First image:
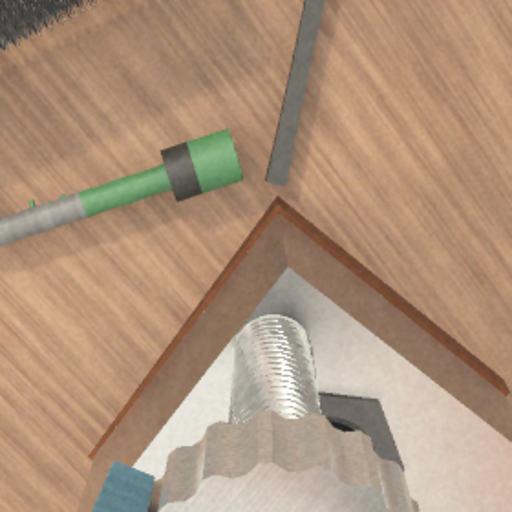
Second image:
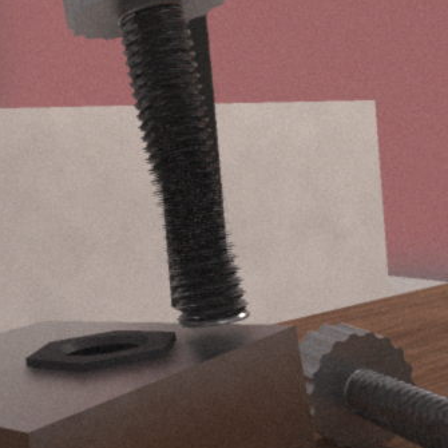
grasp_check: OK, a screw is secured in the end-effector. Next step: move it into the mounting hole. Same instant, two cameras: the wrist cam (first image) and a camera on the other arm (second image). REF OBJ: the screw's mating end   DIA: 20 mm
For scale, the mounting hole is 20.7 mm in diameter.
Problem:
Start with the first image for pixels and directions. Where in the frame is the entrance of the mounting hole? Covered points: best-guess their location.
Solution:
(328, 461)

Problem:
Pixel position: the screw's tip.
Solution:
(273, 351)

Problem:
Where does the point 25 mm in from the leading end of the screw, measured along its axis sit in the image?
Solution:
(274, 391)

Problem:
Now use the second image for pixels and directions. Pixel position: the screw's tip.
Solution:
(214, 320)

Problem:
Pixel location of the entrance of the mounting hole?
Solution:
(101, 344)

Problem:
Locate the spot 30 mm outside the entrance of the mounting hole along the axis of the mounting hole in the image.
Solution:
(84, 230)

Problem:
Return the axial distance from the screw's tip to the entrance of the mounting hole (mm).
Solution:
0.6

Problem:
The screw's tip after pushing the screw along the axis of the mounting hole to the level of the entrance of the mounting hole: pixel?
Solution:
(214, 323)

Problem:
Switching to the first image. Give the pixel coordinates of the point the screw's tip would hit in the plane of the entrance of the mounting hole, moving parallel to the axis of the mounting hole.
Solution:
(273, 351)

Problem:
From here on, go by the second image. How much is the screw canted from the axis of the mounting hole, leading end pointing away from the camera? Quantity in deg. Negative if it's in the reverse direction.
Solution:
-1

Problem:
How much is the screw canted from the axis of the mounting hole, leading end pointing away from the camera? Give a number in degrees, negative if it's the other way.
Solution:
-1

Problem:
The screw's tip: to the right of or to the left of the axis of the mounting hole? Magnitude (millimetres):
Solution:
30.3 mm right

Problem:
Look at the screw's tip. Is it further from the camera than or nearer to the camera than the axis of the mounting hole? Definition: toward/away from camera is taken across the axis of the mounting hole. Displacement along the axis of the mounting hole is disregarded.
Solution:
further

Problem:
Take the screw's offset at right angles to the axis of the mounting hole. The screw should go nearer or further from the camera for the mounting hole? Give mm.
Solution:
Nearer, 13.3 mm.

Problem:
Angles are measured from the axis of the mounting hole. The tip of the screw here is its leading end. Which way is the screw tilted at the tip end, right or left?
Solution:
Right
